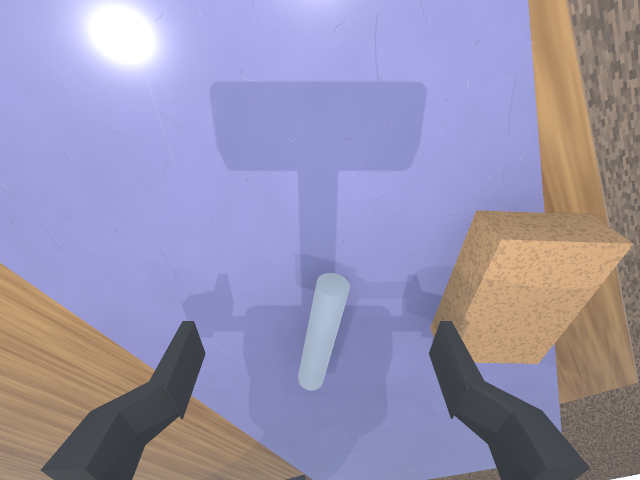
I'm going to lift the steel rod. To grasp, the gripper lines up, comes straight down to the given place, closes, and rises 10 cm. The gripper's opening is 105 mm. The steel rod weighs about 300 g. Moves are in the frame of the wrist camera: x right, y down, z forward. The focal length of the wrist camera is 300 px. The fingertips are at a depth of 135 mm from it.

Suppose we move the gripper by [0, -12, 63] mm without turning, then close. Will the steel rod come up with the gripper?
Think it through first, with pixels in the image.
Open fingertips: [238, 289] and [398, 289]
Their height above the table: 7 mm
Way in: clear.
The fingers overlap it by 15 mm from their tips.
Width at the pads: 22 mm
Once gripped, the pads press on it head-on.
Weight: about 300 g
Center of mass: [320, 337], 46 mm horizontally from the middle of where it's gripped
The pads can hold that.
Answer: Yes.

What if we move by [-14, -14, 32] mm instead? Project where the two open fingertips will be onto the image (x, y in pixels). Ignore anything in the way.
[198, 294] and [387, 294]

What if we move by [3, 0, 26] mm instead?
[225, 322] and [421, 322]

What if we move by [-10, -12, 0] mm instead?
[179, 311] and [412, 311]

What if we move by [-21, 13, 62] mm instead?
[206, 326] and [366, 326]
